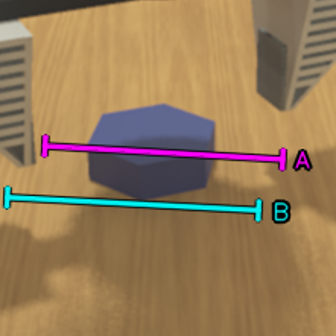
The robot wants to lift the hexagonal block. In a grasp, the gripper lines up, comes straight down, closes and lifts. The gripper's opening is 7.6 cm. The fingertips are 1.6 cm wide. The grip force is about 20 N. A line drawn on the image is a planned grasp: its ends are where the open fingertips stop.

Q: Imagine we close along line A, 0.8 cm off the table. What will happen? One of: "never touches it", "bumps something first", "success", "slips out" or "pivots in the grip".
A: success
